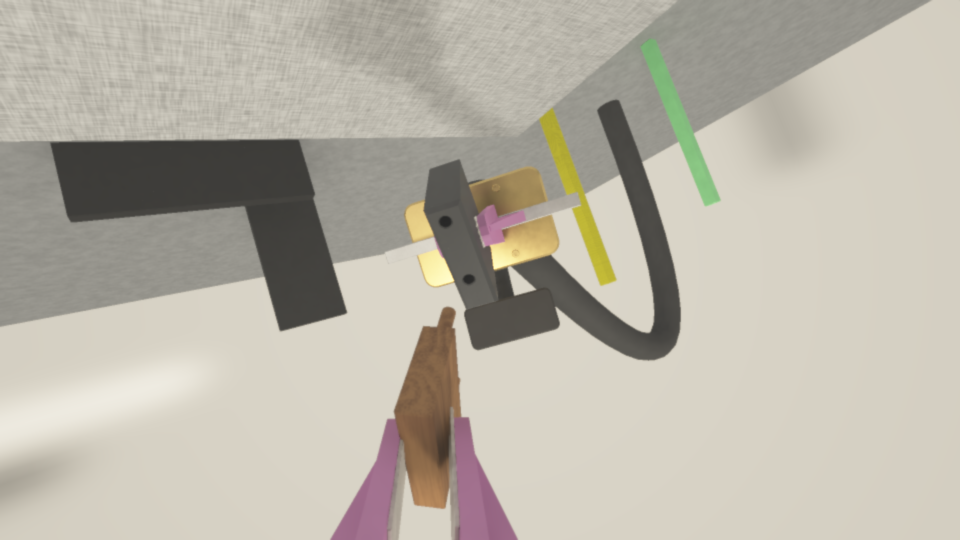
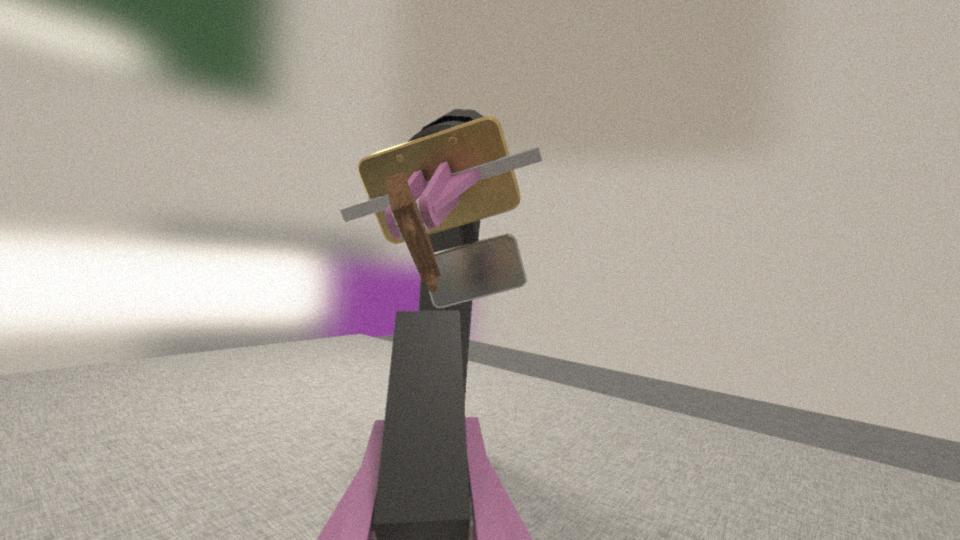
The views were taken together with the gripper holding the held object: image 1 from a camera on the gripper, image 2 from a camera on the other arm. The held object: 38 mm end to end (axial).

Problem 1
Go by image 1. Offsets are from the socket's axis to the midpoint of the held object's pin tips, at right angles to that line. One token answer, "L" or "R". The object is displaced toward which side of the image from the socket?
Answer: L
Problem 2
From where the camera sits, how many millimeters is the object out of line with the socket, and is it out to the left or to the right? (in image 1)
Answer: 1.9 mm, to the left
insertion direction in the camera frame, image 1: [-0.05, -0.54, 0.84]
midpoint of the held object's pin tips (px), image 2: x=422, y=263
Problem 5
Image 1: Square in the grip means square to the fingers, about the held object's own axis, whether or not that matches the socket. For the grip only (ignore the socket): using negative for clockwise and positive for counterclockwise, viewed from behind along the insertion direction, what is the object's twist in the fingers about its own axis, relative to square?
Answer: 5.2°
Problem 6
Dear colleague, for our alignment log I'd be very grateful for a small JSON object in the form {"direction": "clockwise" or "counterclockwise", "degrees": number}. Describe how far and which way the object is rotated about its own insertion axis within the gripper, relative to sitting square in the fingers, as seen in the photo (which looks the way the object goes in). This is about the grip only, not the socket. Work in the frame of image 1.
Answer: {"direction": "counterclockwise", "degrees": 5.2}
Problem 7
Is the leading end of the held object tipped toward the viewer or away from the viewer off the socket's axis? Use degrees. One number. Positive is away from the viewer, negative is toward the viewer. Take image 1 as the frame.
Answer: -3.4
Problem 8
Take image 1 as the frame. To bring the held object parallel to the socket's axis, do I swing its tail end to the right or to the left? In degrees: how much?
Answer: right, 10.0°
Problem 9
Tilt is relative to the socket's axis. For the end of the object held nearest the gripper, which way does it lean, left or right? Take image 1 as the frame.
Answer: left
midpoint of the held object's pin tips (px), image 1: x=452, y=346
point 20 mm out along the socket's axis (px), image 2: x=427, y=329
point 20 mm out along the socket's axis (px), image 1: x=457, y=280
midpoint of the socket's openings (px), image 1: x=457, y=252
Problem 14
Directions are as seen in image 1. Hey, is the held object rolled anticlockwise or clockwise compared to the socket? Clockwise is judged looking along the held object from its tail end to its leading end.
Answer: clockwise
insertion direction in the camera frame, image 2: [0.07, 0.63, -0.77]
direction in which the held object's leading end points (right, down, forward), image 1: [0.13, -0.58, 0.80]
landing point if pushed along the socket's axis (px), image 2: x=417, y=379
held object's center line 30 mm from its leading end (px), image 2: x=411, y=221
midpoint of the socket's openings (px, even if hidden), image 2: x=425, y=381
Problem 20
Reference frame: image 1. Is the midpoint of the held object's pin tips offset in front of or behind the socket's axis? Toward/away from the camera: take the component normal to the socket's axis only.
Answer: behind
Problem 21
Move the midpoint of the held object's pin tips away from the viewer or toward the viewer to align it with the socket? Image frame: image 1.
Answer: toward
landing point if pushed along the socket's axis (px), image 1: x=453, y=256
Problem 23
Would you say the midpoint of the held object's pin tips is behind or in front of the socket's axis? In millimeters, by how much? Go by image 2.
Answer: in front, 1.0 mm
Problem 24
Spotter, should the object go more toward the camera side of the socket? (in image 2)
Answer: No
